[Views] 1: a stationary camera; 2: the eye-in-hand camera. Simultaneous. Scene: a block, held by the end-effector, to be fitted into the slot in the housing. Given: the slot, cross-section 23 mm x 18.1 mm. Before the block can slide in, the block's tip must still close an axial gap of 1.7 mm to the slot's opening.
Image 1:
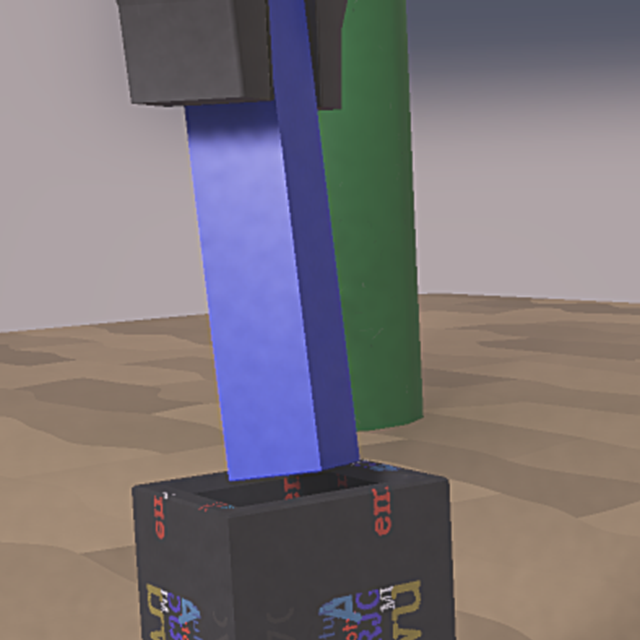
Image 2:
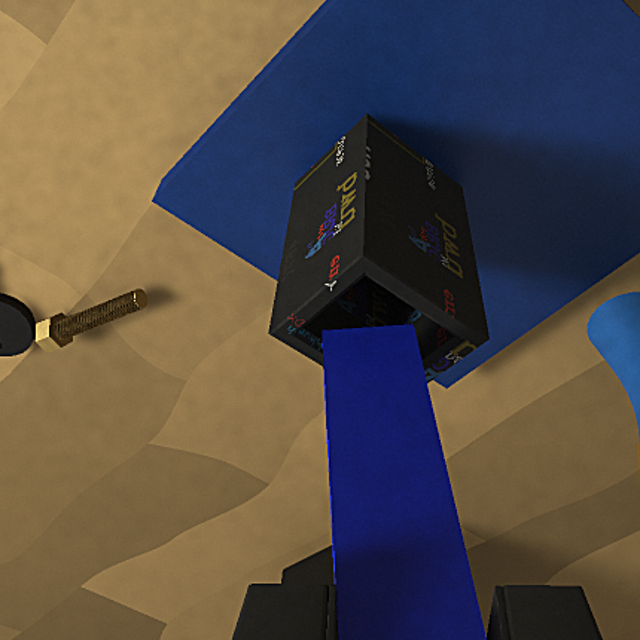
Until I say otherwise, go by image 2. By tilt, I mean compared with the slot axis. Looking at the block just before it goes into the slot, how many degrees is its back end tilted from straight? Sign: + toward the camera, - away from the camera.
+6.2°
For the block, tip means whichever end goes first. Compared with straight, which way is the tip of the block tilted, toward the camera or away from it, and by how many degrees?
Away from the camera, 6.2°
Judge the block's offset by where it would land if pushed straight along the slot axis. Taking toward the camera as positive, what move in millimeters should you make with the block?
2 mm
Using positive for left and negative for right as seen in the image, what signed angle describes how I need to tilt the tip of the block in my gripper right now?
-6.3°
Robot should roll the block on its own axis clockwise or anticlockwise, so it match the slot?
clockwise
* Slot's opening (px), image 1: (288,481)
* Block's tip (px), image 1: (297,471)
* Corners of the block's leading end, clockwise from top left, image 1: (229,481), (275,471), (360,461), (321,471)
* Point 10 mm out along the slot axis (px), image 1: (284,405)
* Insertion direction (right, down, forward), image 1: [0.04, 0.99, 0.13]
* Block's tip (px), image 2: (367,352)
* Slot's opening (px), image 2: (379,337)
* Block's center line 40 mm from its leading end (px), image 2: (396,562)
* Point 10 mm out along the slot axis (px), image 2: (379,382)
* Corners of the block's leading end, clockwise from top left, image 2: (321,330), (413,323), (411,373), (323,380)
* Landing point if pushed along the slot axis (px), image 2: (368,345)
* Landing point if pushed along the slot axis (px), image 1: (297,484)
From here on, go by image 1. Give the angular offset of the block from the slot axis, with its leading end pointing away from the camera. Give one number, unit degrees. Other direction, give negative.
-8.0
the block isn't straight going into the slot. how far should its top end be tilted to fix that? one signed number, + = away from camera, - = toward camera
-8.0°
